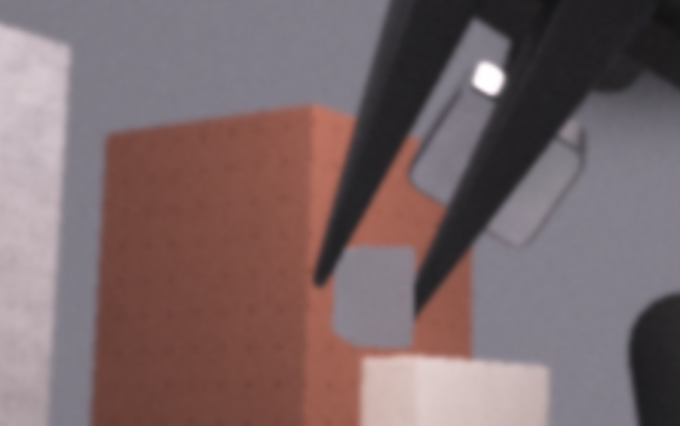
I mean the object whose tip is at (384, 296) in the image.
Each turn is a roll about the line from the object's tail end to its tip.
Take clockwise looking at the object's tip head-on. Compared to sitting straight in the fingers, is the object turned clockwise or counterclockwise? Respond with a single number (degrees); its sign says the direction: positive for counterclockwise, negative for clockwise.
29
